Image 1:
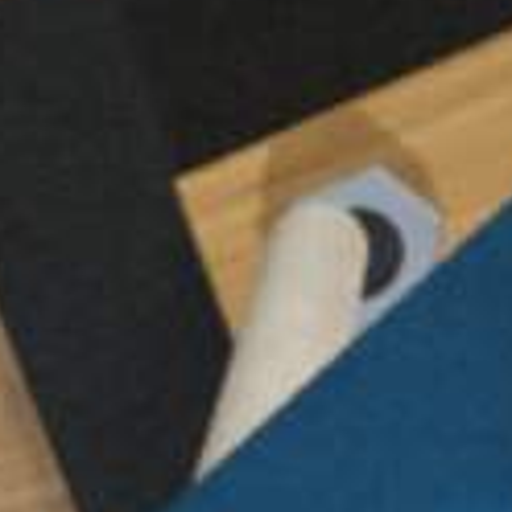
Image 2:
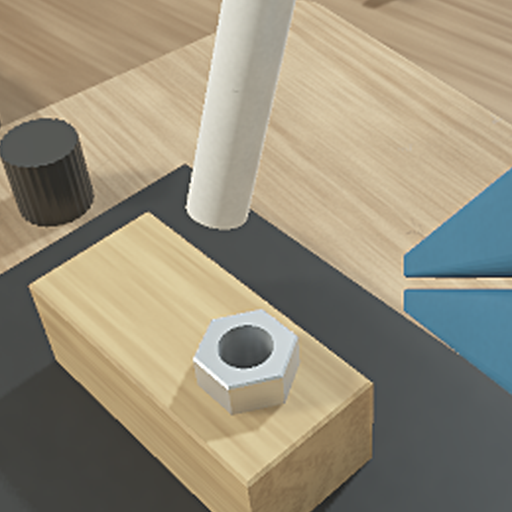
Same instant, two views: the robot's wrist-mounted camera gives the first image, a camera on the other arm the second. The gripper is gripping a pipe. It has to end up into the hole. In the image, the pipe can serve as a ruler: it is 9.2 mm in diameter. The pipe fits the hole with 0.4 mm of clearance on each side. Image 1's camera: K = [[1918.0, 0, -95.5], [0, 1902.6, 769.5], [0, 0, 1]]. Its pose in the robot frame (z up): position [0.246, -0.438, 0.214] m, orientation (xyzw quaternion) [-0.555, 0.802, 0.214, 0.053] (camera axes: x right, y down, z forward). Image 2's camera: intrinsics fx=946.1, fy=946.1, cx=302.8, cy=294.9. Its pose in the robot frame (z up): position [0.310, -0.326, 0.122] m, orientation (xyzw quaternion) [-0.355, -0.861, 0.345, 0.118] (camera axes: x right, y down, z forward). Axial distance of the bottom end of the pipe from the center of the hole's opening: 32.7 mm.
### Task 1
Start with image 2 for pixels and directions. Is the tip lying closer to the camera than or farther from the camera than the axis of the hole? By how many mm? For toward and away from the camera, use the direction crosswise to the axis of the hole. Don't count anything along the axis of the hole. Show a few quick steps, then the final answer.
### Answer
Tip at (217, 211), hole at (245, 346)
Gap along the axis ≈ 32.7 mm
Pushed straight in, it lands at (237, 350)
Its miss has a component of 2.7 px closer to the camera
Scale that way ≈ 4.39 px/mm
Offset = 2.7 / 4.39 = 0.6 mm
=> 0.6 mm closer

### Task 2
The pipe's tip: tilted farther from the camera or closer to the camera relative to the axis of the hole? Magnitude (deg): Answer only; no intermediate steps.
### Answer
7 deg closer

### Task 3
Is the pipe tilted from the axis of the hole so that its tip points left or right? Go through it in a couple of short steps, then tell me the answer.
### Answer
Tip at (217, 211)
30 mm back along its center line: (254, 21)
If it were straight, that would be at (191, 33)
The difference has a component of 65.5 px right
At about 7.82 px/mm, that's 65.5 / 7.82 = 8.4 mm
Its back end leans asin(8.4 / 30) = 16° that way, so its tip points left
=> Left
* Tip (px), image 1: (316, 251)
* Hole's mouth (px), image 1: (357, 255)
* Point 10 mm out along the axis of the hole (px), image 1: (346, 258)
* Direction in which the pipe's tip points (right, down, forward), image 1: [0.25, -0.56, 0.79]
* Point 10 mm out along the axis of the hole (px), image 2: (240, 308)
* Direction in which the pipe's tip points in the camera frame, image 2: [-0.22, 0.77, 0.60]
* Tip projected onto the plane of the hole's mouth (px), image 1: (355, 239)
